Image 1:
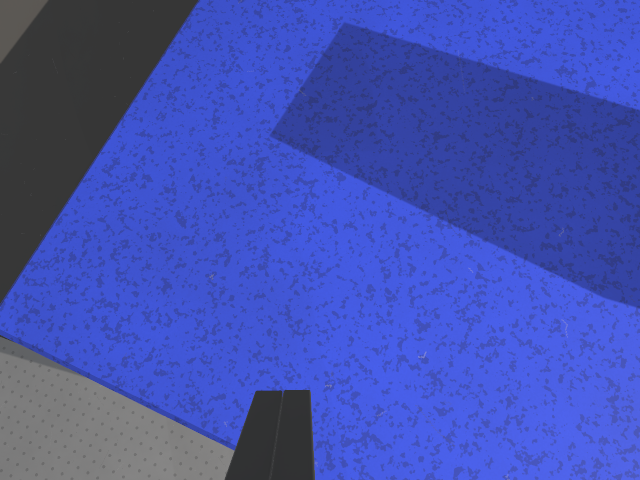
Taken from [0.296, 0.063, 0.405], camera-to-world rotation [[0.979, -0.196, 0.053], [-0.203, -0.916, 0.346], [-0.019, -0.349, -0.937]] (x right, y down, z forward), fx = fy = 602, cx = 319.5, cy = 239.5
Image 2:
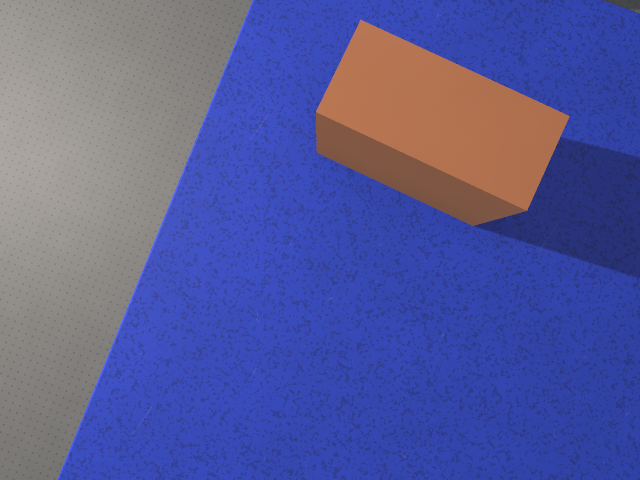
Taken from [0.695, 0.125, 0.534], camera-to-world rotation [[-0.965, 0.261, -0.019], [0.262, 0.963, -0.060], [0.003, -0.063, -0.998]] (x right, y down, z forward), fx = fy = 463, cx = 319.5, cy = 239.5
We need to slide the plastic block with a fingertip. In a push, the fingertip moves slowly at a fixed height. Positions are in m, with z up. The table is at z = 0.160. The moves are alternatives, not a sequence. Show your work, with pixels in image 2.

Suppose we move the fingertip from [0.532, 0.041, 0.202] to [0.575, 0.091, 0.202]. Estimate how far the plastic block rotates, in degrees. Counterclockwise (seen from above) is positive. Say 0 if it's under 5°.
Center of mass: [424, 137]
Path: [503, 100] to [466, 180]
Looking along the push, its line passes 0.041 m left of the center of mass.
Pushing on the left turns it clockwise.
Answer: -32

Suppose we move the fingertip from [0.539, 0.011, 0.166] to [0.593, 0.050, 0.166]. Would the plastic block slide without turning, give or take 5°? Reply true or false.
Center of mass: [424, 137]
Path: [467, 83] to [416, 146]
The line of the push goes through the center of mass.
That leaves almost no lever to turn it.
Answer: true
